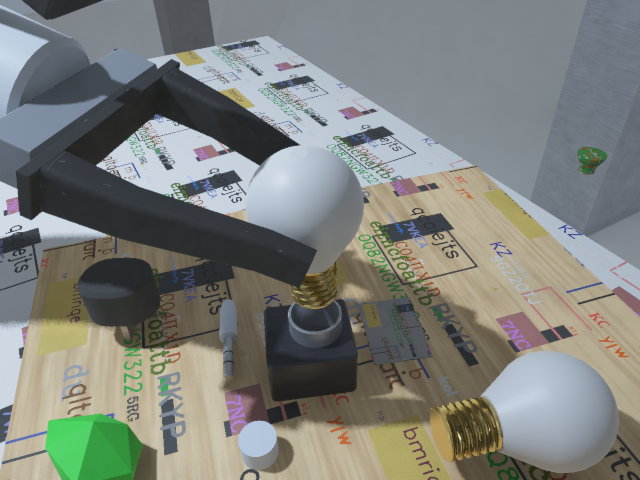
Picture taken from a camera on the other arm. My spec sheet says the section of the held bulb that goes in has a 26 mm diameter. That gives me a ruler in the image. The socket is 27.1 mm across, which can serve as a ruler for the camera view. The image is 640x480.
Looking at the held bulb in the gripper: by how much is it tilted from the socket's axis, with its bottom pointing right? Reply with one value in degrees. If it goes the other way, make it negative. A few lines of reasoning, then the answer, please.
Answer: Bottom at (315, 293)
50 mm back along its center line: (306, 220)
If it were straight, that would be at (311, 220)
The difference has a component of 5.2 px left
At about 2.04 px/mm, that's 5.2 / 2.04 = 2.5 mm
Its top leans asin(2.5 / 50) = 3° that way, so its bottom points right
=> 3

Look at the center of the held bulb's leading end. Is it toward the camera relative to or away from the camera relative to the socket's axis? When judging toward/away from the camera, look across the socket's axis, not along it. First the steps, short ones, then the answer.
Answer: Bottom at (315, 293), socket at (314, 312)
Gap along the axis ≈ 11.4 mm
Pushed straight in, it lands at (315, 307)
Its miss has a component of 5.2 px away from the camera
Scale that way ≈ 1.32 px/mm
Offset = 5.2 / 1.32 = 3.9 mm
=> Away

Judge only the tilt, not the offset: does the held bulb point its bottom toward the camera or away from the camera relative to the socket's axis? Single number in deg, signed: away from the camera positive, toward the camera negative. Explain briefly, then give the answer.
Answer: Bottom at (315, 293)
50 mm back along its center line: (306, 220)
If it were straight, that would be at (311, 220)
The difference has a component of 1.0 px away from the camera
At about 1.23 px/mm, that's 1.0 / 1.23 = 0.8 mm
Its top leans asin(0.8 / 50) = 1° that way, so its bottom points toward the camera
=> -1

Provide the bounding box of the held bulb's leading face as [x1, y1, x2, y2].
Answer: [293, 278, 336, 308]

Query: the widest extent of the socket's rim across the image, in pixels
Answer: 48

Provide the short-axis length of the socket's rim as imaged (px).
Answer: 36

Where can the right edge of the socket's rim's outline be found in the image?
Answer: (339, 311)

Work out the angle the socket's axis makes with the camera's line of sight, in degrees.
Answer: 42

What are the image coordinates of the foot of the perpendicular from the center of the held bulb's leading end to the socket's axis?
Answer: (314, 298)
